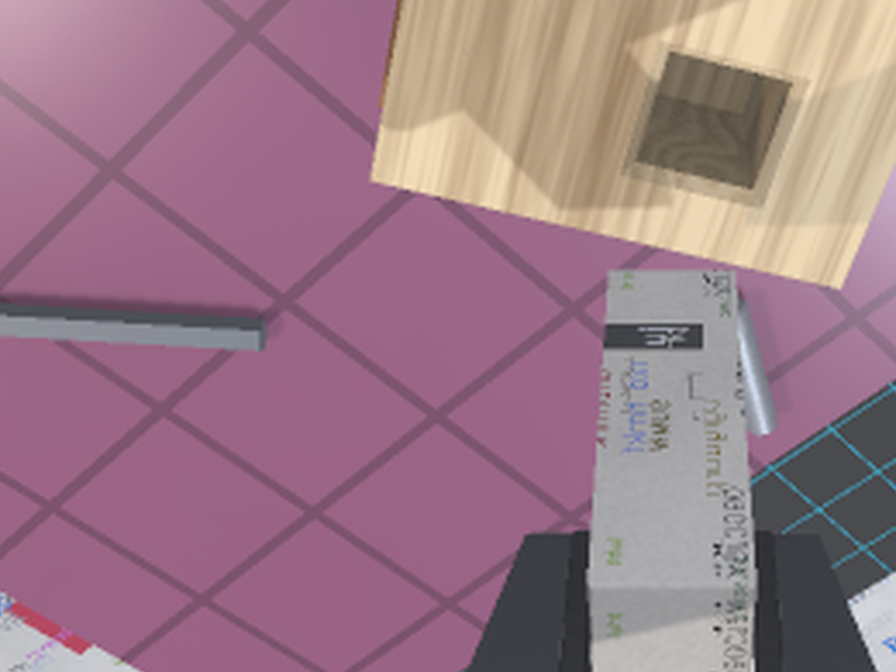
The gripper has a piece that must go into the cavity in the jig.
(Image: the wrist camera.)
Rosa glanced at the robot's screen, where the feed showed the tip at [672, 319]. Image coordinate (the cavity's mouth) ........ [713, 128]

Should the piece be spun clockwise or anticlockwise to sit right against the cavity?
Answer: clockwise
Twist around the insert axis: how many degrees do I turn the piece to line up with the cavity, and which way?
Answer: 16°, clockwise
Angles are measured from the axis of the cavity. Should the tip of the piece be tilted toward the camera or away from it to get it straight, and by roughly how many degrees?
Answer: Away from the camera, 2°
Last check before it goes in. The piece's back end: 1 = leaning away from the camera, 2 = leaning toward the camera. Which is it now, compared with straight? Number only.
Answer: 1
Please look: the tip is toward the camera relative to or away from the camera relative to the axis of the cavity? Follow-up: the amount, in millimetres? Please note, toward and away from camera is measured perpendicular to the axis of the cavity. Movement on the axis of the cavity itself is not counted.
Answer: Away, 17.3 mm
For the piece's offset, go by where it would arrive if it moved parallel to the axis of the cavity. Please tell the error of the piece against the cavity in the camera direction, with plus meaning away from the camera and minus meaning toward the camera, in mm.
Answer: +17.3 mm
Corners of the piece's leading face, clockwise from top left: [608, 268], [735, 268], [731, 366], [612, 366]
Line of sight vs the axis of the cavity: 27°
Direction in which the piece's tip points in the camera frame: [0.00, -0.59, 0.81]
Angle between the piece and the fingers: 0°
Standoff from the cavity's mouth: 25.1 mm
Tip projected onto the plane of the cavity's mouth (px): [668, 228]
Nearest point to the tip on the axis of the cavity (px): [722, 212]
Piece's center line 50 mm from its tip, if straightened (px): [683, 575]
